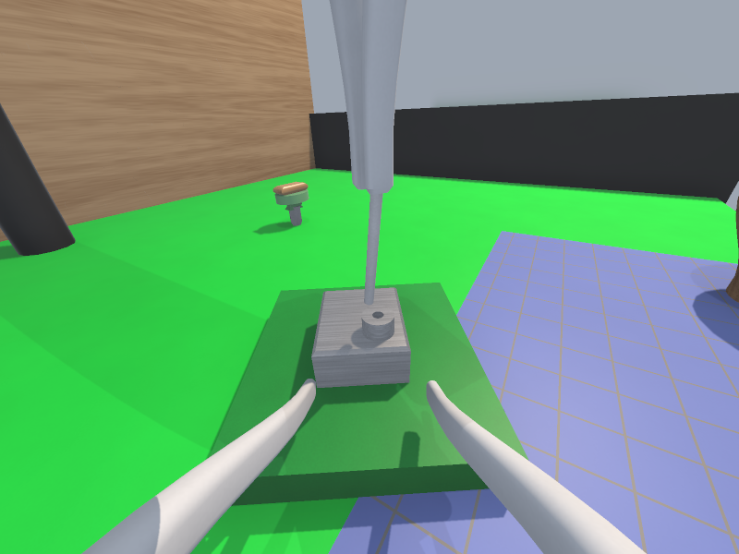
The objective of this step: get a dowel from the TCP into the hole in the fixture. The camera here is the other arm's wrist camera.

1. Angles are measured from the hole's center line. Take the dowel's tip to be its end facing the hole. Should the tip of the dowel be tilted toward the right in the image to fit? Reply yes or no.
yes

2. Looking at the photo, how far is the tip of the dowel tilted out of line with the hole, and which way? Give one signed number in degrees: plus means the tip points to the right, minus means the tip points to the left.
-5°

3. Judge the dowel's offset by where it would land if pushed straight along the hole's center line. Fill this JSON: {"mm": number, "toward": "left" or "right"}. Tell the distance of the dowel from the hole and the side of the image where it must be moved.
{"mm": 4, "toward": "right"}

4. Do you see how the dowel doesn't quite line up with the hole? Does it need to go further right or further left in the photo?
It needs to go further right.

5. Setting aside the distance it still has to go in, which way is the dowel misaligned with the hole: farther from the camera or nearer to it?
Nearer

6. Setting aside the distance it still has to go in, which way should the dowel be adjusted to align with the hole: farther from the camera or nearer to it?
Farther

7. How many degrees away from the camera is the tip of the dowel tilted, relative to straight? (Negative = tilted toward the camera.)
9°

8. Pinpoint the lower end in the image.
[368, 302]

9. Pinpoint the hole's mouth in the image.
[378, 314]

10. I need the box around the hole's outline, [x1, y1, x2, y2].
[372, 311, 383, 318]

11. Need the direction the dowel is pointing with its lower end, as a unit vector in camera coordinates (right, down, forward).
[-0.05, 0.78, 0.62]

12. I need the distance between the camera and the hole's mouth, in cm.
13.5 cm

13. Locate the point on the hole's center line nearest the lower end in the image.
[377, 299]

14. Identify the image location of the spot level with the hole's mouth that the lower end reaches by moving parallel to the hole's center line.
[369, 317]
